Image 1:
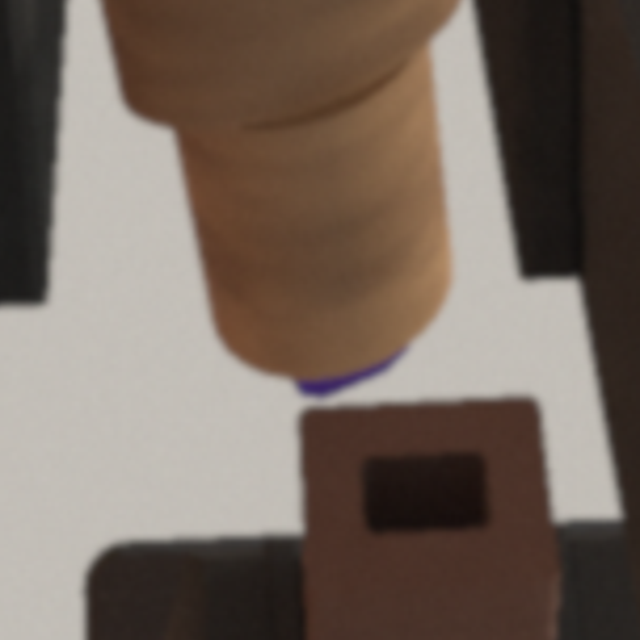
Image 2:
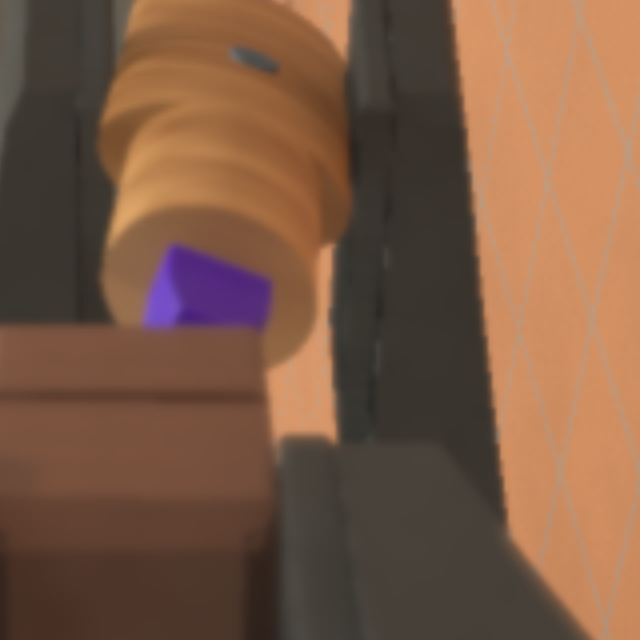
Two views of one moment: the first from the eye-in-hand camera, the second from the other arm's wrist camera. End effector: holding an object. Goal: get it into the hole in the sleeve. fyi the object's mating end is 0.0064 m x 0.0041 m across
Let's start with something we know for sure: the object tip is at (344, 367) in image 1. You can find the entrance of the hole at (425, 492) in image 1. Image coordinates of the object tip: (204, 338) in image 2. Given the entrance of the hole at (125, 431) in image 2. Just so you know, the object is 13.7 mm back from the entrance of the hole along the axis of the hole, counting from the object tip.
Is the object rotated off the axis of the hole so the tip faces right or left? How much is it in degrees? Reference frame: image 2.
4 degrees left

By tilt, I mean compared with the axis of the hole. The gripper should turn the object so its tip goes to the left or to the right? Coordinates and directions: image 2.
So the tip goes to the right.

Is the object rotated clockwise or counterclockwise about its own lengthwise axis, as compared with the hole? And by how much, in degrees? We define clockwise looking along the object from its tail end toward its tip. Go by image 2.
21 degrees counterclockwise

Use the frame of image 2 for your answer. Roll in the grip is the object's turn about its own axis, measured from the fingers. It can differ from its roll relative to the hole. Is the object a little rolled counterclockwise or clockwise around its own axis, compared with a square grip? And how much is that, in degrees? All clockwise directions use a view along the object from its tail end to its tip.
21 degrees counterclockwise
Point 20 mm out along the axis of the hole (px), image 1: (427, 301)
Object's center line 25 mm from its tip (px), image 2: (220, 204)
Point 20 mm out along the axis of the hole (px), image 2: (126, 302)
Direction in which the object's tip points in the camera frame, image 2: [-0.06, 0.37, -0.93]
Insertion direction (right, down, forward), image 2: [0.00, 0.37, -0.93]
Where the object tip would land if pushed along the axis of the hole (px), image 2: (210, 430)
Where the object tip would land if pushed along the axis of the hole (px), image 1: (347, 494)

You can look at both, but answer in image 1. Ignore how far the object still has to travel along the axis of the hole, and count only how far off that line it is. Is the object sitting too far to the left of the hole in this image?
Yes

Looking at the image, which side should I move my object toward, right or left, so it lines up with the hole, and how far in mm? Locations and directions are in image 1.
Right, 4.4 mm
